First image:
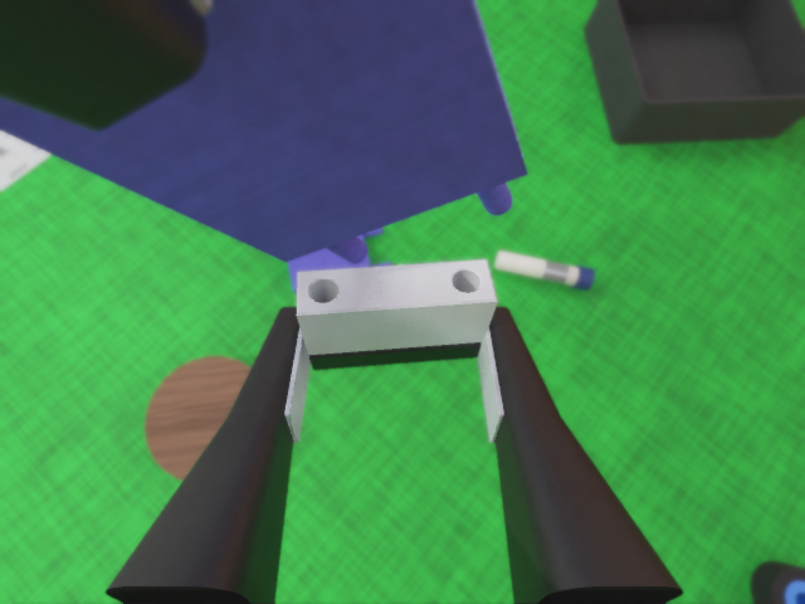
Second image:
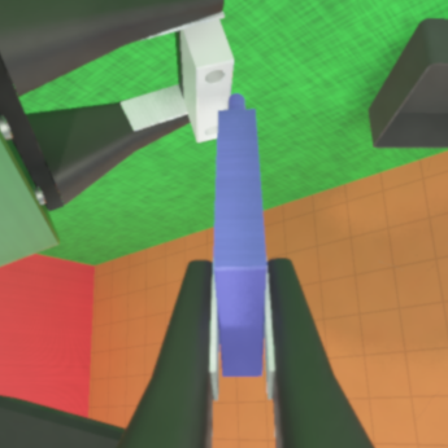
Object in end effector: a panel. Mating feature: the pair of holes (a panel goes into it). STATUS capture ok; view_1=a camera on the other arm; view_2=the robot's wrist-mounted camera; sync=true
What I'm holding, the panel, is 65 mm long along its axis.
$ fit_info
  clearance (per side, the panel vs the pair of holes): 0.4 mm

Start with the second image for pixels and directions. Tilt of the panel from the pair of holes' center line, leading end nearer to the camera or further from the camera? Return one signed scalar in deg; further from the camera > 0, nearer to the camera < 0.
30
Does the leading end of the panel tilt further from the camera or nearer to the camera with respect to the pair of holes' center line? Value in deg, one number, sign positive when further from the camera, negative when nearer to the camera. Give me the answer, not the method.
30
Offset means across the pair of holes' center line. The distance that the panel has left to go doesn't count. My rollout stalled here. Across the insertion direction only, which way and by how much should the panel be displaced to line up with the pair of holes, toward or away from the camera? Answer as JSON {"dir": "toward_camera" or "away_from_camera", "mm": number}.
{"dir": "toward_camera", "mm": 6}
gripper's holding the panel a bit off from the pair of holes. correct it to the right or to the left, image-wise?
to the left
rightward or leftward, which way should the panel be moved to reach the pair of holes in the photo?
leftward
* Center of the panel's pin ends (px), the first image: (424, 229)
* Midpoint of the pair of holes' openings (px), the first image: (395, 285)
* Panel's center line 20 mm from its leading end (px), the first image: (372, 177)
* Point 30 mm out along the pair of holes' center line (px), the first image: (400, 146)
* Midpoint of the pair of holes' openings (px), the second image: (213, 106)
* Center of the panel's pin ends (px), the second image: (237, 141)
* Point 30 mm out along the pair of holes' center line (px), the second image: (246, 201)
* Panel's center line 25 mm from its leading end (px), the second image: (238, 197)
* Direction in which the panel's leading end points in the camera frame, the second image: [-0.01, -0.73, 0.68]
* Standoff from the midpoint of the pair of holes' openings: 9 mm
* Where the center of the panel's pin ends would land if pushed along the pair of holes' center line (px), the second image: (227, 113)
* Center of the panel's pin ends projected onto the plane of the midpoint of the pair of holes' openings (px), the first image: (421, 264)
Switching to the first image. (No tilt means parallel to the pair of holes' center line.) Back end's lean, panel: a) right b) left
b
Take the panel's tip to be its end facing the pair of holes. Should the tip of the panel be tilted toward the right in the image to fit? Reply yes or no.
no
